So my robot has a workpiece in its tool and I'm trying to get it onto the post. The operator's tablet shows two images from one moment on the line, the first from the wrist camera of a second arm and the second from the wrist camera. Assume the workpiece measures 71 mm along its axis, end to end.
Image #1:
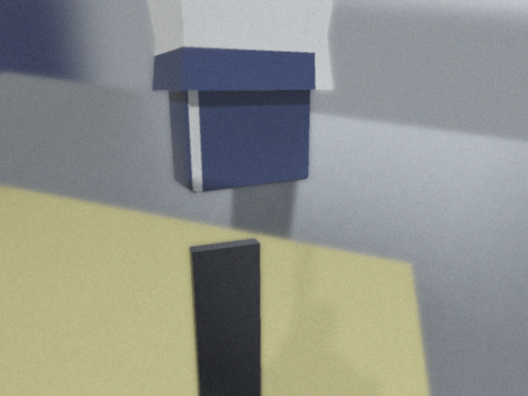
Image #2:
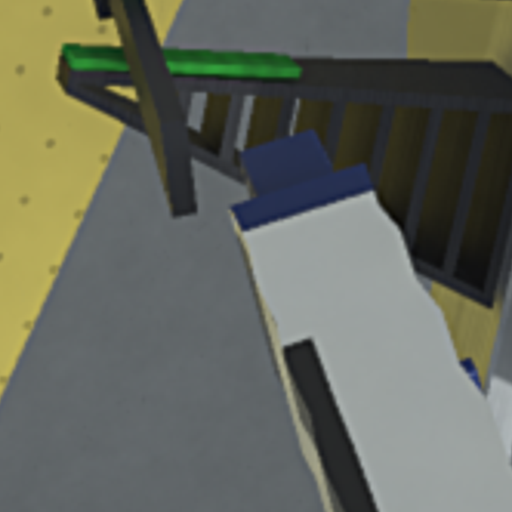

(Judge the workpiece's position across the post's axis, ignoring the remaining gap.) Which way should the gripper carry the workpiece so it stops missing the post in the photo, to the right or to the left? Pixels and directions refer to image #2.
It should carry it to the left.
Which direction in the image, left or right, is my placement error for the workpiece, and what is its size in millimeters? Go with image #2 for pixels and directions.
Right, 7.8 mm
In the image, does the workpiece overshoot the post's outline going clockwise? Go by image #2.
No.
